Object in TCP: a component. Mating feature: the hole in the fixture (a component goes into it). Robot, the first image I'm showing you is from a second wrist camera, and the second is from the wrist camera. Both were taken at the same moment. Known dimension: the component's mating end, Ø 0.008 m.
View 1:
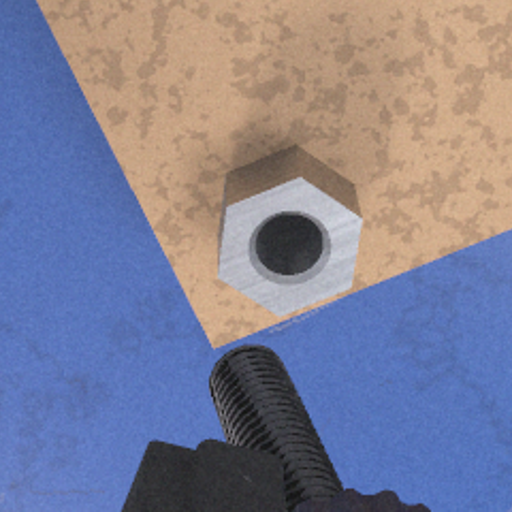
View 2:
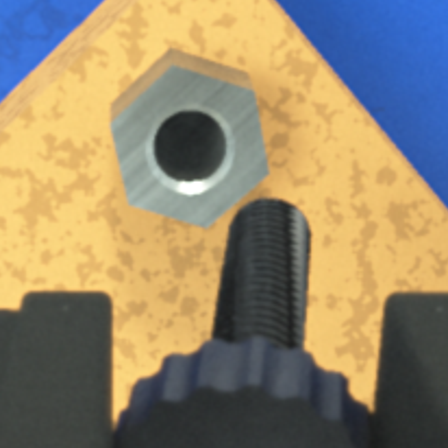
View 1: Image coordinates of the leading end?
(246, 378)

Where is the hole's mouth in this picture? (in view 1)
(289, 248)

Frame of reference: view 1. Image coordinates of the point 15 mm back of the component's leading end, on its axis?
(281, 463)

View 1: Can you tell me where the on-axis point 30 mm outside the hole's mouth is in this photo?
(306, 394)

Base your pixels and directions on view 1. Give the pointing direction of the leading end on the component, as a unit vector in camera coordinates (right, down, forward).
[-0.29, -0.20, 0.94]

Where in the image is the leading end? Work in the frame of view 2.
(269, 233)

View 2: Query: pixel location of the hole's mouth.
(190, 149)

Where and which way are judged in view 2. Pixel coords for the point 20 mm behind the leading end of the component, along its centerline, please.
(256, 347)

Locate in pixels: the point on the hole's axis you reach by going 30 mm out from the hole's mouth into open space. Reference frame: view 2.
(203, 234)

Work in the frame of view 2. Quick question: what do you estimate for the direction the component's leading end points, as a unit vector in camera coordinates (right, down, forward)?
[0.13, -0.59, 0.80]

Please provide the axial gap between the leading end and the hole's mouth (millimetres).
29.9 mm

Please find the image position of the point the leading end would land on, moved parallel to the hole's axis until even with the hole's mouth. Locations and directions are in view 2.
(244, 148)

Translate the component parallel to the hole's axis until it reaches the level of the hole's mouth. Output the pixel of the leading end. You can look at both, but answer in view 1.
(242, 234)

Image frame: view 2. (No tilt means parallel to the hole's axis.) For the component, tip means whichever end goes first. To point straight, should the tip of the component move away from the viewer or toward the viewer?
away

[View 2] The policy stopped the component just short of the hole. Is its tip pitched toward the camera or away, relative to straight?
Its tip is pitched toward the camera.

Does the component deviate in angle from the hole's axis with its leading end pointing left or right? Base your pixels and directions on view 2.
Right

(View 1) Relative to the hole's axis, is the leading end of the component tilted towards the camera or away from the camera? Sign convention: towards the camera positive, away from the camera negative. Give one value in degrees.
-5
